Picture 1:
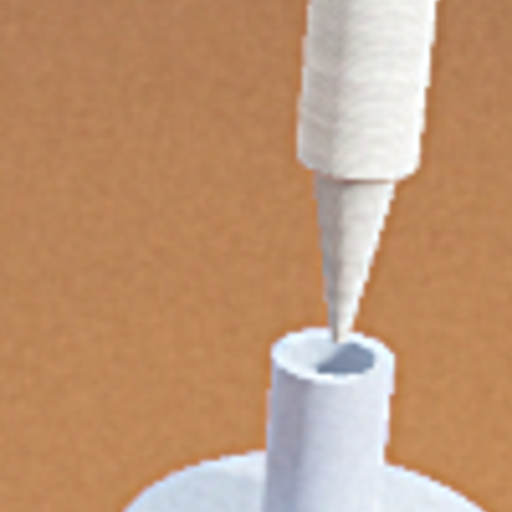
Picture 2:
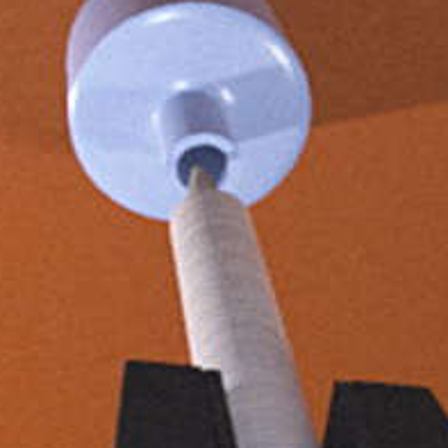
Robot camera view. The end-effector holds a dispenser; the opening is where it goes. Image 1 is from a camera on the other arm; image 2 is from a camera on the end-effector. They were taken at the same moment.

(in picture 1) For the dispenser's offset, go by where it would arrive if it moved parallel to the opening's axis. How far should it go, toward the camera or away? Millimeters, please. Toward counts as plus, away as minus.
-1.5 mm
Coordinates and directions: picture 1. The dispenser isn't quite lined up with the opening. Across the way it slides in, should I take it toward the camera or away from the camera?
away
